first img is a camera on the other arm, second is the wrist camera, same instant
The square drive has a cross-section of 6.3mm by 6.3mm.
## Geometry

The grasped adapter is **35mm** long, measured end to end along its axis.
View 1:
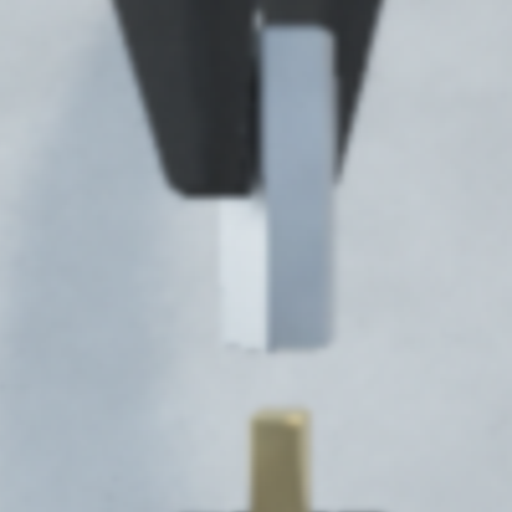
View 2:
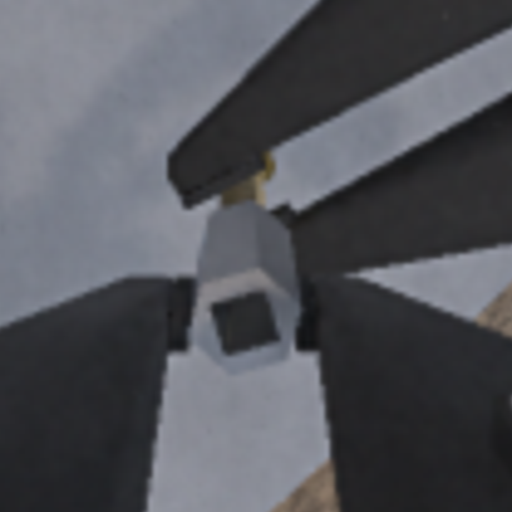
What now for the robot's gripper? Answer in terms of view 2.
It's lined up and straight, so slide it straight on.
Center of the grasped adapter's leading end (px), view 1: (280, 343)
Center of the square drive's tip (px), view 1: (280, 411)
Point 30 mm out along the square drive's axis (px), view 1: (277, 146)
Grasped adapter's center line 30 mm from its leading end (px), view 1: (276, 76)
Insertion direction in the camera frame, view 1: [0.01, 0.97, 0.24]
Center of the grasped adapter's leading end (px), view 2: (243, 242)
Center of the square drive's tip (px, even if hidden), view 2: (243, 229)
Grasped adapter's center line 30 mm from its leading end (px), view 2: (244, 309)
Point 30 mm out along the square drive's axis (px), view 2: (244, 290)
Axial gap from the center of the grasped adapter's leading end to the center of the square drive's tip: 7.8 mm
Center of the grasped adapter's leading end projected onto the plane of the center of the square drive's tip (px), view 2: (243, 229)
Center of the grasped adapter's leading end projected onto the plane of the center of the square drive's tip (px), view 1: (280, 411)
